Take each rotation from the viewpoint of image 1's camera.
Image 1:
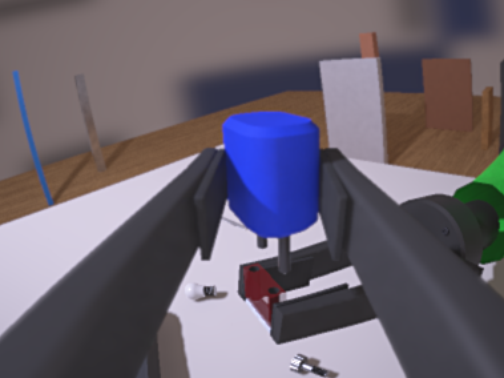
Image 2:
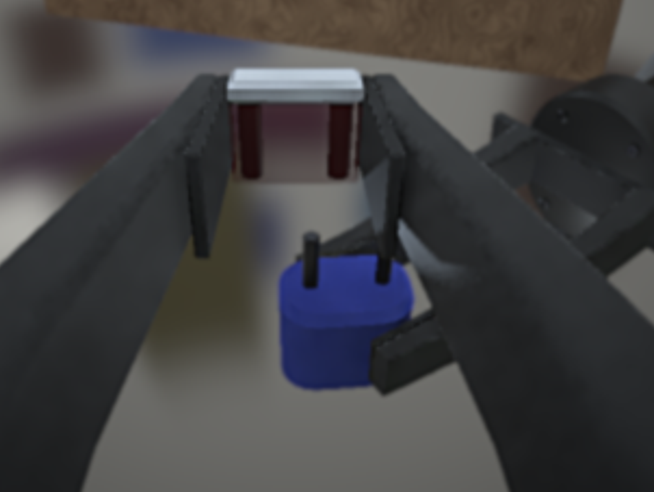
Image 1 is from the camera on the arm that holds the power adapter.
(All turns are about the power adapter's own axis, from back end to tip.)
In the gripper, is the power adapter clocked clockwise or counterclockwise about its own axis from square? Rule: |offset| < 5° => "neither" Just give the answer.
counterclockwise
